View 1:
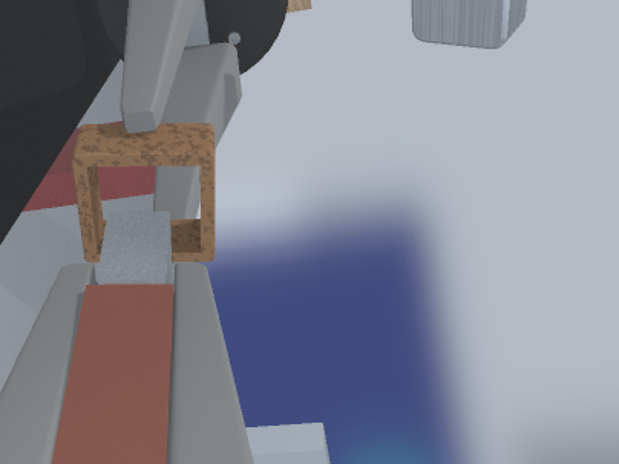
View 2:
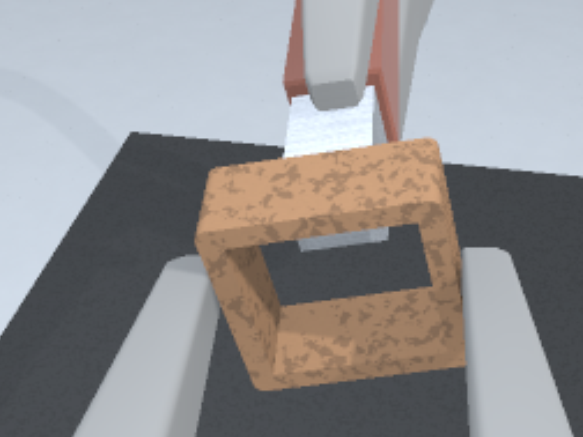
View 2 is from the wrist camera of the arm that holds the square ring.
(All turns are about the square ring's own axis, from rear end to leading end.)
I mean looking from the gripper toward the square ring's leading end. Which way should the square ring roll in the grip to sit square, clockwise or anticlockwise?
clockwise
